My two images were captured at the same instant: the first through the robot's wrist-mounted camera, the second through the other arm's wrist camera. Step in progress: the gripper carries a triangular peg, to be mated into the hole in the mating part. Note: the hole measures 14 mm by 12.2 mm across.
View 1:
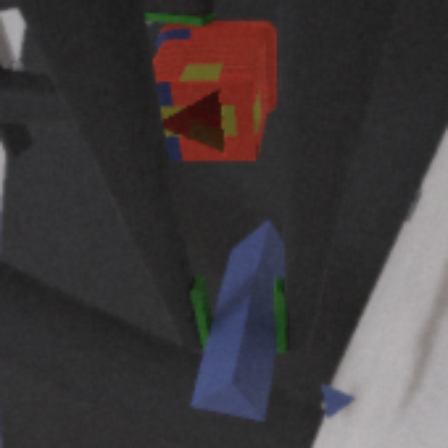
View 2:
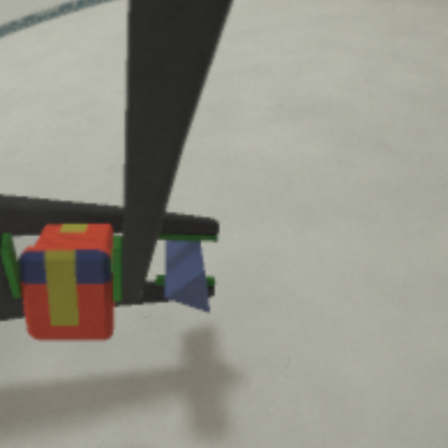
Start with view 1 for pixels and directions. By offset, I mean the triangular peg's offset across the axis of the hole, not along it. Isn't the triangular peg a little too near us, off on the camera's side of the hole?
No
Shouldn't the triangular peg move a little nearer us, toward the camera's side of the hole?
Yes
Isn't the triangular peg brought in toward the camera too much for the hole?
No
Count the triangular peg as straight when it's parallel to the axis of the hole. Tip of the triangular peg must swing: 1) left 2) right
1
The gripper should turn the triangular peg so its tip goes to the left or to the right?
So the tip goes to the left.
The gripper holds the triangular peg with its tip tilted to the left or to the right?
The tip is tilted to the right.
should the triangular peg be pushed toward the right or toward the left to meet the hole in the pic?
toward the left
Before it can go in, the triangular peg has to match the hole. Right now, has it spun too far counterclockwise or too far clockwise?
counterclockwise
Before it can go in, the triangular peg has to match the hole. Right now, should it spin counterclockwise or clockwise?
clockwise
